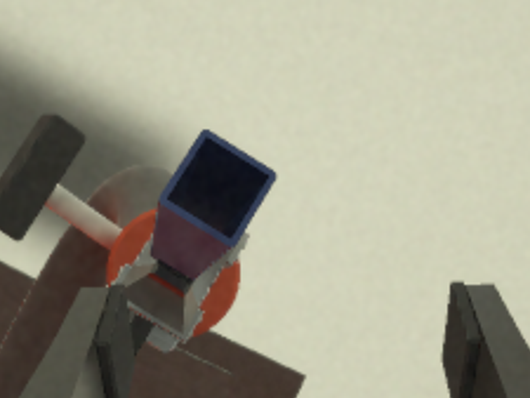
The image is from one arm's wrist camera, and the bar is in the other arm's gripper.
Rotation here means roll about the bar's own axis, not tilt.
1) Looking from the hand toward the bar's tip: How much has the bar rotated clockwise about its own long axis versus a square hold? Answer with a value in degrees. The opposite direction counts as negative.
0
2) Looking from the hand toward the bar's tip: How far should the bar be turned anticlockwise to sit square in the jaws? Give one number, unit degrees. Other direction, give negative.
0
